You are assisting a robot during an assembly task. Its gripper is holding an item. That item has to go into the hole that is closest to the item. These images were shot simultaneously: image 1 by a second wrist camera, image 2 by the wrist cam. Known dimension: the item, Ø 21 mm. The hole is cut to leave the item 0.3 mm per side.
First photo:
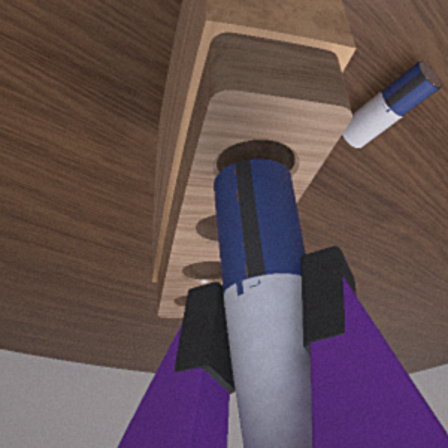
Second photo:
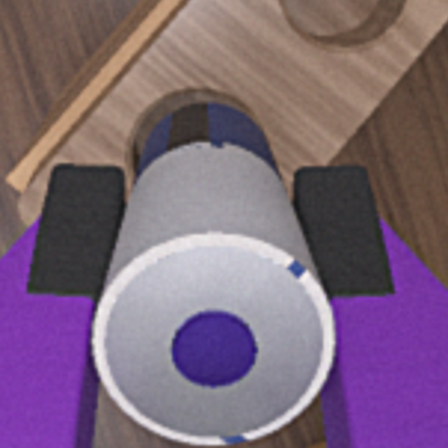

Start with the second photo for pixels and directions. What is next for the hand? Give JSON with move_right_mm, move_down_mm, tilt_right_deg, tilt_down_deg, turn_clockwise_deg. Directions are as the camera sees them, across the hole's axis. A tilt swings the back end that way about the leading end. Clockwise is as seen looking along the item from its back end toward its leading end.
{"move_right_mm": -1.3, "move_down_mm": -0.3, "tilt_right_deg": 2, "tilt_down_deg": 1, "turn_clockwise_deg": 0}

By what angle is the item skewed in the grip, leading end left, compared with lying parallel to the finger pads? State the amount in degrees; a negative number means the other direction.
0
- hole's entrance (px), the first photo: (256, 166)
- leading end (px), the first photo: (252, 181)
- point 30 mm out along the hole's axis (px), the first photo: (265, 268)
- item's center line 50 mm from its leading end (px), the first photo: (279, 368)
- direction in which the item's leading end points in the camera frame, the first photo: [-0.17, -0.88, 0.44]
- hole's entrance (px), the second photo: (197, 157)
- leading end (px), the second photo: (206, 166)
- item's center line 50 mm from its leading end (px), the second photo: (211, 271)
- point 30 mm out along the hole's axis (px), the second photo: (206, 210)
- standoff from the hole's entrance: 5 mm
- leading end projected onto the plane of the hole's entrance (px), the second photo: (205, 159)
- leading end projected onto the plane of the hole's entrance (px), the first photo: (251, 167)

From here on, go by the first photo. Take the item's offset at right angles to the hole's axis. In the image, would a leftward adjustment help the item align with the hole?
No

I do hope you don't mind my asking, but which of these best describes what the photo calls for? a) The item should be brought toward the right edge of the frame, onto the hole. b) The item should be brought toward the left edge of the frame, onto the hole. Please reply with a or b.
a
